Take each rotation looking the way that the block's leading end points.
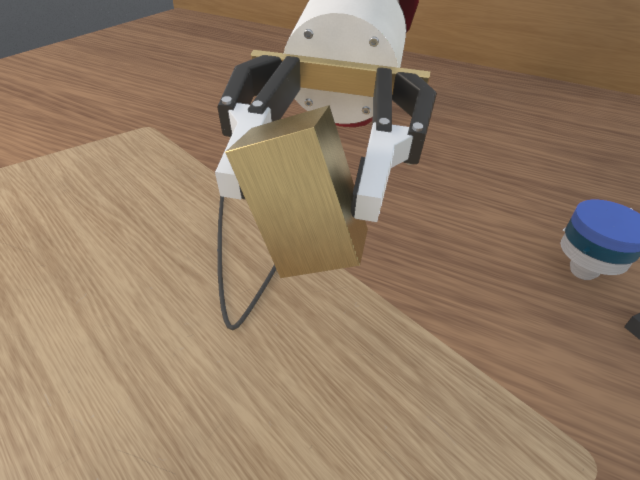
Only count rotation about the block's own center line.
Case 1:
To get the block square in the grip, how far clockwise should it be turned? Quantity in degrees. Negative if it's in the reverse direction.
-23
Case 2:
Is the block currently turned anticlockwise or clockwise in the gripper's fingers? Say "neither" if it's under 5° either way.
Clockwise
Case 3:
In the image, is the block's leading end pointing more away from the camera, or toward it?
Toward
